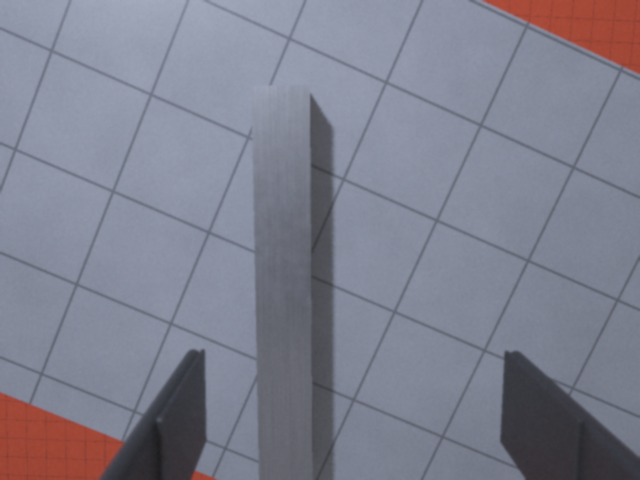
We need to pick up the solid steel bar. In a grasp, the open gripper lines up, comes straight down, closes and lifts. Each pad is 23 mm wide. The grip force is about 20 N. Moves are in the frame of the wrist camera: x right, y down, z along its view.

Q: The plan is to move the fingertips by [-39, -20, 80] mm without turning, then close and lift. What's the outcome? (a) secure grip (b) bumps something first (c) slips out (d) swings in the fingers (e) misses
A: a

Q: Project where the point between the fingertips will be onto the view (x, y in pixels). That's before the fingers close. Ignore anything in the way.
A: [240, 286]

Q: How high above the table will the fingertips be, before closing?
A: 11 mm

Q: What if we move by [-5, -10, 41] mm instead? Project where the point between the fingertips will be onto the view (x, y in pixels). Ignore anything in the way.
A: [330, 327]

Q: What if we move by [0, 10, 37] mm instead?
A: [347, 395]

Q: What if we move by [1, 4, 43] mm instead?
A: [349, 372]

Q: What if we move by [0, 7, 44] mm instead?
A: [346, 381]
